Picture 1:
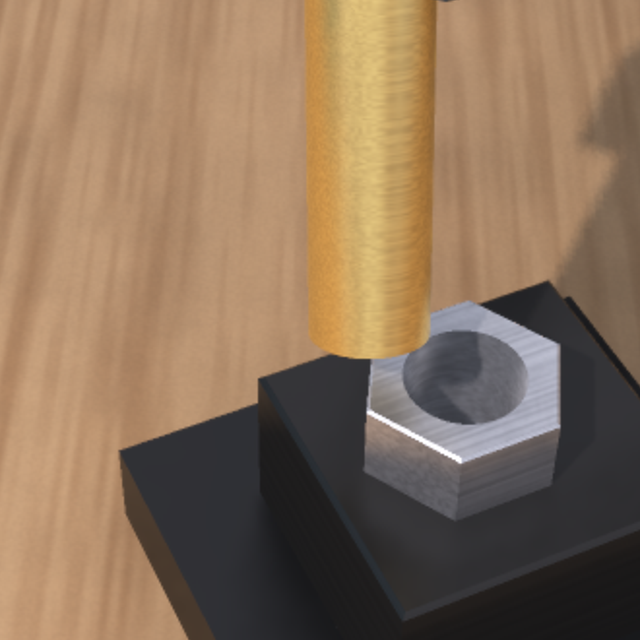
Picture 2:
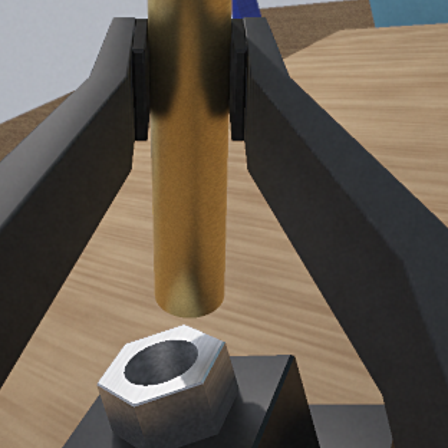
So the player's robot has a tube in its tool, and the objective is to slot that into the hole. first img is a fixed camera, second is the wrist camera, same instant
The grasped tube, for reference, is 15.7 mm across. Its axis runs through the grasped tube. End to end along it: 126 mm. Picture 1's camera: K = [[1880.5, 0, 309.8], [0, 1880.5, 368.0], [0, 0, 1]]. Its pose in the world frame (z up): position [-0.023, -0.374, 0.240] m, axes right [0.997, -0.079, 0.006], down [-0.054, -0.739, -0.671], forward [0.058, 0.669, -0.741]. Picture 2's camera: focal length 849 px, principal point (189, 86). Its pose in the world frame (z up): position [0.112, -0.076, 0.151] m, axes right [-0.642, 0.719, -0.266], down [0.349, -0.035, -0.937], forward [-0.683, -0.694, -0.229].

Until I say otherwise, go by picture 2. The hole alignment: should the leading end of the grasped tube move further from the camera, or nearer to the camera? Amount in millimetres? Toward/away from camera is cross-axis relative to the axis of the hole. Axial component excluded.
7.8 mm nearer
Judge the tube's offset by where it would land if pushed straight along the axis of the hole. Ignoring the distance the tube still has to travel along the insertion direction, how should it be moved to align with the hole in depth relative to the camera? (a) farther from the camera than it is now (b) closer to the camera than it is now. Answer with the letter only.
b
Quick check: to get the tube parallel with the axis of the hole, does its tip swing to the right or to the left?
Right
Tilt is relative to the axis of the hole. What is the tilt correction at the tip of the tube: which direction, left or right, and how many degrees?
Right, 12.3°
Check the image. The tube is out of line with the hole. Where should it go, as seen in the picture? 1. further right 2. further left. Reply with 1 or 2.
2
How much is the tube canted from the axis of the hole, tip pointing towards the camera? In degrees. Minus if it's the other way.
-17.0
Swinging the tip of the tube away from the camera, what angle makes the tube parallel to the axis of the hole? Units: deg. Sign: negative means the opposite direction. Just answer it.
-17.0
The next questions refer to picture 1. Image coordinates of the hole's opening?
(465, 376)
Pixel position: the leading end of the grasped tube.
(369, 331)
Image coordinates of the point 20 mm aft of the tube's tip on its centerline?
(369, 186)
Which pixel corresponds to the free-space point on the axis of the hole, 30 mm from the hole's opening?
(482, 210)
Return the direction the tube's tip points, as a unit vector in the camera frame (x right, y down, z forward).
[0.01, 0.89, 0.45]
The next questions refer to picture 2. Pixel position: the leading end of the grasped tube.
(189, 293)
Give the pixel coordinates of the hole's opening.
(160, 361)
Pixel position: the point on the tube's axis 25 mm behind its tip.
(189, 201)
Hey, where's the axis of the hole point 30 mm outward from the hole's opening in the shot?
(121, 237)
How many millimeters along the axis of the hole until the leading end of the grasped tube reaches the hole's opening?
9.2 mm
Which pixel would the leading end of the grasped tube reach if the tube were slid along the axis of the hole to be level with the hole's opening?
(200, 329)
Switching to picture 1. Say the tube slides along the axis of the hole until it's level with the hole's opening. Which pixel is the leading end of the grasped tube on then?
(367, 379)
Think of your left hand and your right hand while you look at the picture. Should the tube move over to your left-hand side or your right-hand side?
It should move over to the right-hand side.
